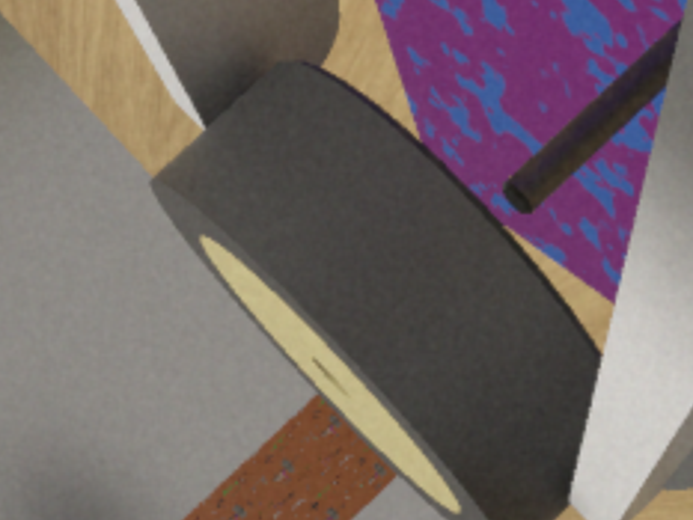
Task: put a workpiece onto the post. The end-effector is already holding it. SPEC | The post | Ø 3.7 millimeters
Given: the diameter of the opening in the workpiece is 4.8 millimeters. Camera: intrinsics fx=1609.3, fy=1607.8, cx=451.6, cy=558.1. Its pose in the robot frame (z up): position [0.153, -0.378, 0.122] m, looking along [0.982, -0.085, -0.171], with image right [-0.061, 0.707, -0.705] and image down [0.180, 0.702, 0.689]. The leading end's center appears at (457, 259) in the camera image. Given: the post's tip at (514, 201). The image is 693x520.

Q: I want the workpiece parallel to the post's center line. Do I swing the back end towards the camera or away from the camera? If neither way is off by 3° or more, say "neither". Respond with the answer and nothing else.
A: towards

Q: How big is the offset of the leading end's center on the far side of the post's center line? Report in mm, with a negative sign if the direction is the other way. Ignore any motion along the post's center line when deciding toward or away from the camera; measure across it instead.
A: -3

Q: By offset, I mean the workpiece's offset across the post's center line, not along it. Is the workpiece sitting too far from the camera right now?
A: No

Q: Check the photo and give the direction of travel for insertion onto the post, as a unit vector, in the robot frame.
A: [0.00, 0.00, -1.00]

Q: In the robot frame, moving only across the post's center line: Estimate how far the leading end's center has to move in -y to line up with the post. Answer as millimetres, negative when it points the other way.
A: +1

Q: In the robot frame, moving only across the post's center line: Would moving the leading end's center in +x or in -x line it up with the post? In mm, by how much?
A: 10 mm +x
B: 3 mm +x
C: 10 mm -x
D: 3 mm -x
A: B

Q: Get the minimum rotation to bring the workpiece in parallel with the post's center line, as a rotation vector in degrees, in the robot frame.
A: [-1, -6, 0]
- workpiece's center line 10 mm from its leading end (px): (373, 338)
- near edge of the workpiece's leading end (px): (501, 218)
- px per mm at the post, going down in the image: 11.4
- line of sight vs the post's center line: 70°

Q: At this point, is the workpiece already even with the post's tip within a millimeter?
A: no
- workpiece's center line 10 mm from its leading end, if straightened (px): (374, 336)
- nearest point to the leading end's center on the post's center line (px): (446, 263)
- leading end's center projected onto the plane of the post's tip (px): (526, 195)
